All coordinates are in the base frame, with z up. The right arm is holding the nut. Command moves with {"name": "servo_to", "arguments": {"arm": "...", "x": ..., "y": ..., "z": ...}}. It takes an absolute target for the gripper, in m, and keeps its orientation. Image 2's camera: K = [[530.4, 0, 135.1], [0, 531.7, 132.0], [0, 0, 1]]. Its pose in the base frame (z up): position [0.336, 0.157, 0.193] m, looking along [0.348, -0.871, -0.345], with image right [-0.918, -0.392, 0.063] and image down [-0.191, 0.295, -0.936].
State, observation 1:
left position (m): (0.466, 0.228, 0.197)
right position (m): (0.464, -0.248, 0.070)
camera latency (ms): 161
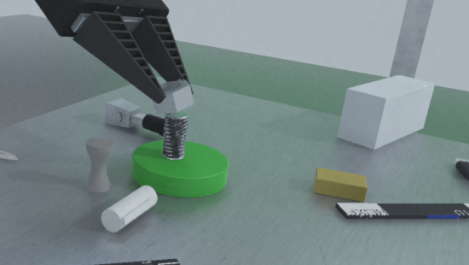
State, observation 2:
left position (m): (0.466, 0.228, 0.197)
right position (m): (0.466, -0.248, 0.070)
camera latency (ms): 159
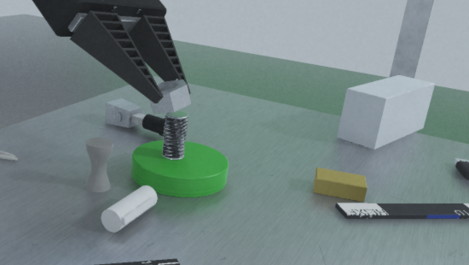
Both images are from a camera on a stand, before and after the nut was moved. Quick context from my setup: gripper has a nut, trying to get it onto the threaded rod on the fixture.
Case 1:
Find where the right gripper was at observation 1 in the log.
(0.464, -0.248, 0.070)
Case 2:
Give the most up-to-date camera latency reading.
159 ms
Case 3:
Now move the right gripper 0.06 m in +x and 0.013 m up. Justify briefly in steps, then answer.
Now at (0.466, -0.248, 0.070)
Move by (0.060, 0.000, 0.013)
x: 0.466 + 0.060 = 0.526
y: -0.248 + 0.000 = -0.248
z: 0.070 + 0.013 = 0.083
So: {"name": "servo_to", "arguments": {"arm": "right", "x": 0.526, "y": -0.248, "z": 0.083}}
